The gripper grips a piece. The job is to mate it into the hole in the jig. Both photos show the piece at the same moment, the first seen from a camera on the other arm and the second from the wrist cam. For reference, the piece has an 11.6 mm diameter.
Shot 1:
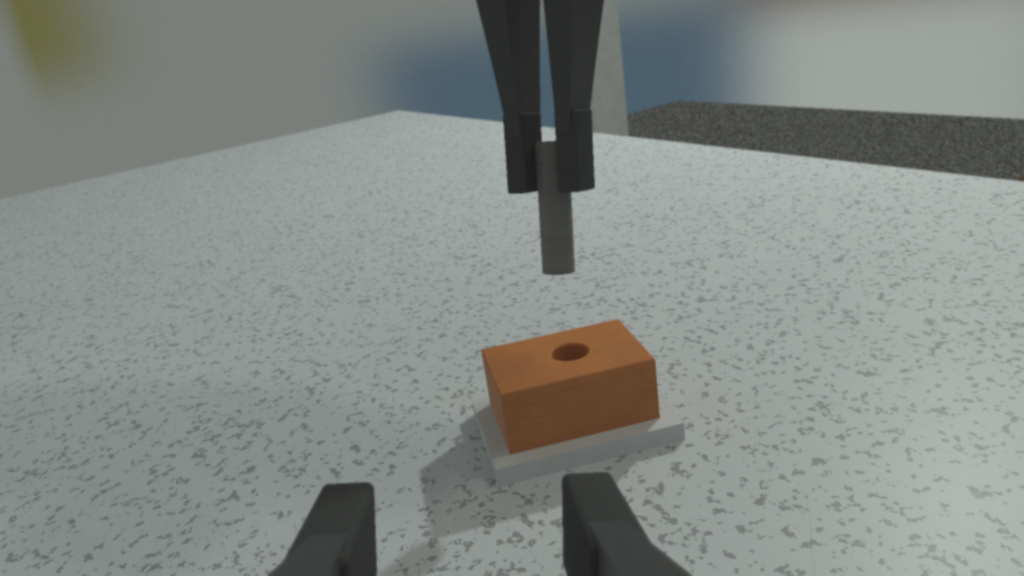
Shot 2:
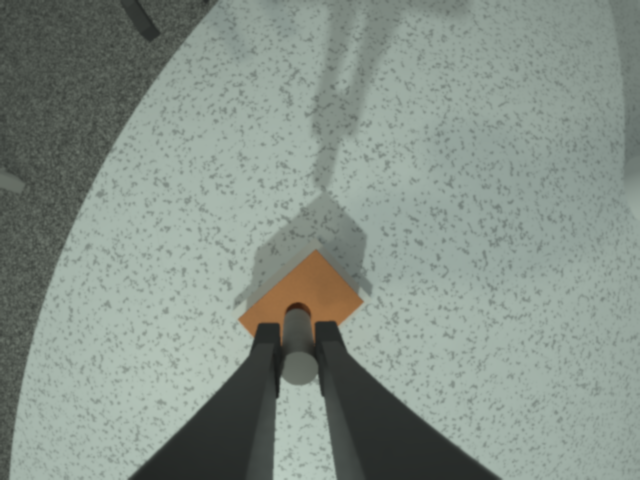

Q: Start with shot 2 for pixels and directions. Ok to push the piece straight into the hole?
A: No. Tilt the piece's tail end 11° up in the image, pivoting on its tip. Then push it straight in.
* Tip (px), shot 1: (558, 272)
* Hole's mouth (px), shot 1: (569, 351)
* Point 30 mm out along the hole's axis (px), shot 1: (559, 275)
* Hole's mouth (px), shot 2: (298, 315)
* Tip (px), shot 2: (297, 321)
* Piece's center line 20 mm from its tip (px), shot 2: (297, 339)
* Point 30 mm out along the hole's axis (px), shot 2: (297, 322)
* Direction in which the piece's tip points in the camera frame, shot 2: [-0.08, -0.08, 0.99]
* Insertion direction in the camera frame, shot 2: [-0.05, 0.11, 0.99]
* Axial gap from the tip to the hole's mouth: 31.4 mm
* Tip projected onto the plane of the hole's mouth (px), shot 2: (298, 314)
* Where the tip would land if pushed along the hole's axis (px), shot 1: (568, 352)
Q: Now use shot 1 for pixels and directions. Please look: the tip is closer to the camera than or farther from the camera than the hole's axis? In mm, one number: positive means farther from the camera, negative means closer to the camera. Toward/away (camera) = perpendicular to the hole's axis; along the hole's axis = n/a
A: -0.4
